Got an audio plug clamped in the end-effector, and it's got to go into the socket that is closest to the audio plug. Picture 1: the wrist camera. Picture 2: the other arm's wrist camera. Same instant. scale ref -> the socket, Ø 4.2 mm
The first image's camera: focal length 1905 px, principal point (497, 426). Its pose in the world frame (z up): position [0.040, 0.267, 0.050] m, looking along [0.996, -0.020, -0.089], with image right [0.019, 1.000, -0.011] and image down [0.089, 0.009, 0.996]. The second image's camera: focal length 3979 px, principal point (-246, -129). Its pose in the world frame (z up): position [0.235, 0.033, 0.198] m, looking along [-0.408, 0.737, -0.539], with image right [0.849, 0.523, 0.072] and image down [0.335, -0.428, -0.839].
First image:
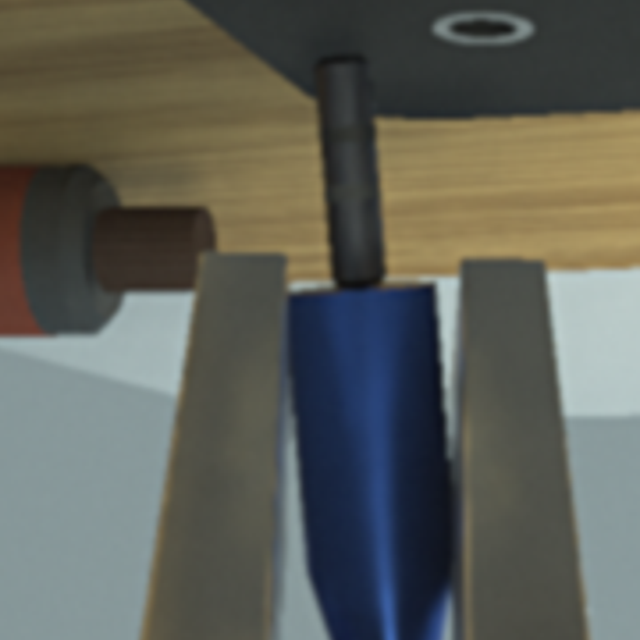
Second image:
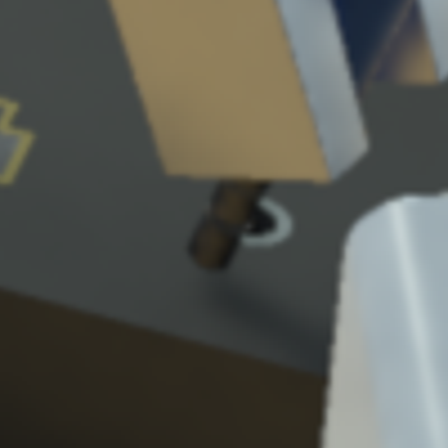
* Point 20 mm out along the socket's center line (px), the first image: (479, 355)
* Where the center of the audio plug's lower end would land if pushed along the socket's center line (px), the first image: (342, 28)
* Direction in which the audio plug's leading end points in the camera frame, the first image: [-0.07, -0.99, -0.13]
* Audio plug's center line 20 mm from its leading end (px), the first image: (367, 383)
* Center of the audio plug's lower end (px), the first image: (341, 56)
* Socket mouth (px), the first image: (483, 28)
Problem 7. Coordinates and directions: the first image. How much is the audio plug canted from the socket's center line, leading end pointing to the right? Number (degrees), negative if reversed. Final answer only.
-5
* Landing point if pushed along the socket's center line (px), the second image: (203, 278)
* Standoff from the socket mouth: 2 mm
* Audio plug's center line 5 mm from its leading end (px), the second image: (231, 210)
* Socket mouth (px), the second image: (250, 220)
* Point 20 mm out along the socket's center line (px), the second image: (289, 3)
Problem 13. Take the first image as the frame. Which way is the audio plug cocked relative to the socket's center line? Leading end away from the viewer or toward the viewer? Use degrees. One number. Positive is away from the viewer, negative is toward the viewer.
-12
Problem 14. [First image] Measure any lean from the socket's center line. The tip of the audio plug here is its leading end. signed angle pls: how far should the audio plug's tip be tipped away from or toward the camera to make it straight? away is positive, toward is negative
+12°
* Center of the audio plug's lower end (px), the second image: (206, 259)
